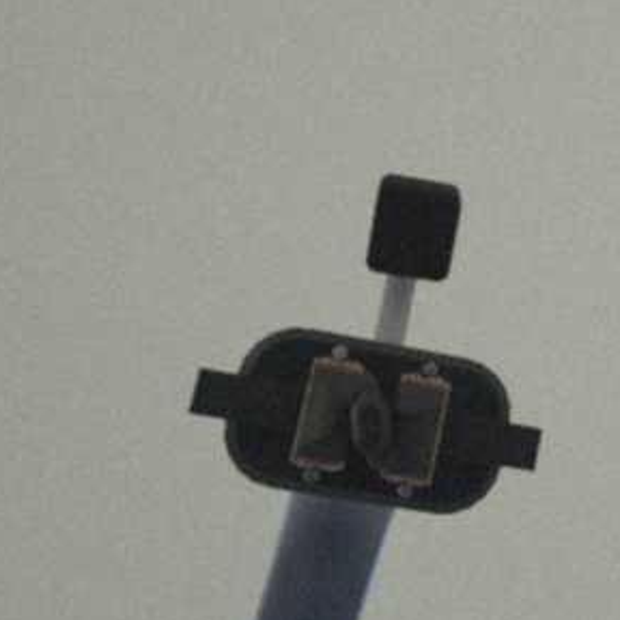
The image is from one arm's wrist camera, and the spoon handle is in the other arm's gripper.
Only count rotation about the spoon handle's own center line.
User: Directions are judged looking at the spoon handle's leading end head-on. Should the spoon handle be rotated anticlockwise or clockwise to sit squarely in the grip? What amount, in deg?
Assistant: 17.3° clockwise
